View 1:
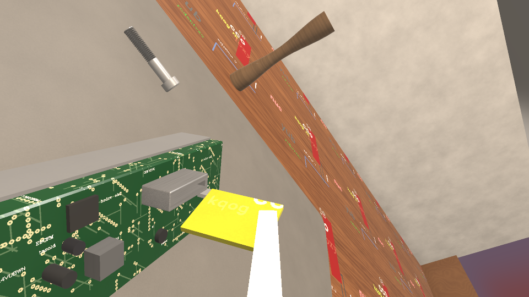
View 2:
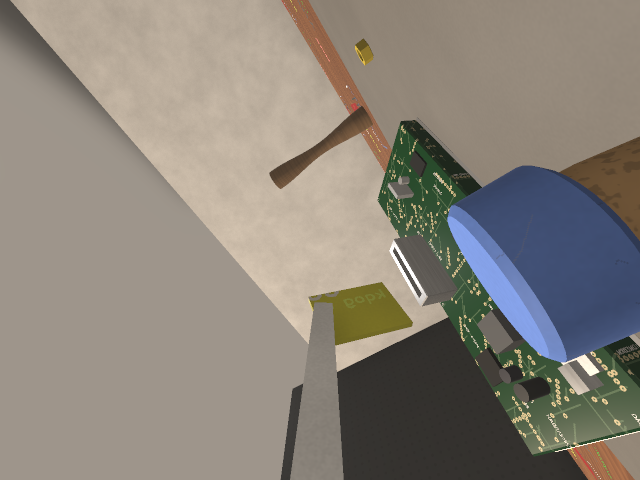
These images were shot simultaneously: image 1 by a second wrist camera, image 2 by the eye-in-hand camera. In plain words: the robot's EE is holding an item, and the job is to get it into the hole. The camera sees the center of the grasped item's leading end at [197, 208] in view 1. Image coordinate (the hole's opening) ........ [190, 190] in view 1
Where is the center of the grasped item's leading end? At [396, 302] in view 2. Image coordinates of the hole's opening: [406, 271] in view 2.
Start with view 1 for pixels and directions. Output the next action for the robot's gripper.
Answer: Roll the item 18° clockwise, as seen from its back end. Shift the item 6.3 mm toward the top of the picture and 11.6 mm further from the camera. Then push it straight in.
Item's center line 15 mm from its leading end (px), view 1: [231, 216]
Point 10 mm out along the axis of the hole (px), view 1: [210, 195]
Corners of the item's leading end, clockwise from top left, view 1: [211, 188], [212, 192], [180, 231], [179, 226]
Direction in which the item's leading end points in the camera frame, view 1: [-0.94, -0.17, 0.30]
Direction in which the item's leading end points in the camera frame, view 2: [0.96, -0.15, 0.25]
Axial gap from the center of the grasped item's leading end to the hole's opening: 11.3 mm
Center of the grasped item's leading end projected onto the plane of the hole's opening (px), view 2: [421, 296]
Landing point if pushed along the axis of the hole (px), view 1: [173, 201]
